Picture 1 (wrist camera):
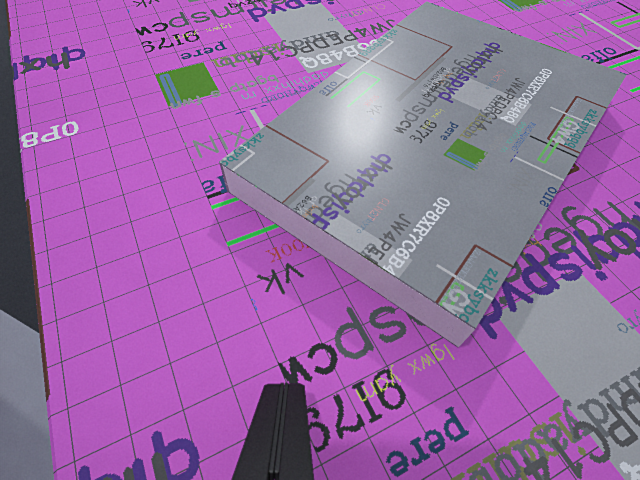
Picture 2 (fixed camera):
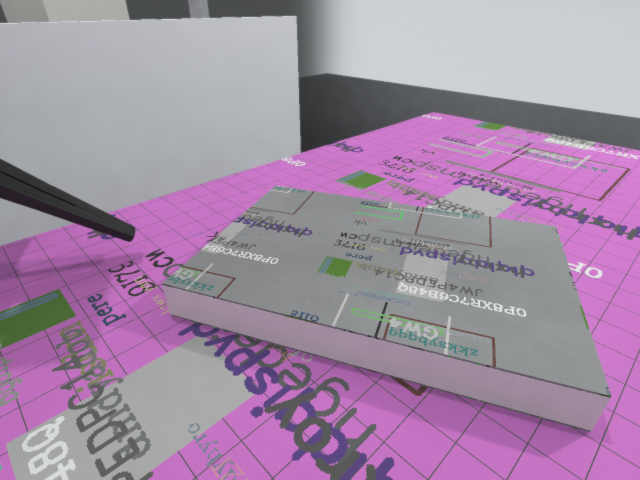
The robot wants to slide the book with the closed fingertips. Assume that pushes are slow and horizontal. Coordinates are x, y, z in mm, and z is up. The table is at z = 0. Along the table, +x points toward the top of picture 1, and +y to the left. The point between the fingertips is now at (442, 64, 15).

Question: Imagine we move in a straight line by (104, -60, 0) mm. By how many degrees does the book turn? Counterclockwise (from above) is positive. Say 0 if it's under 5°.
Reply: 0
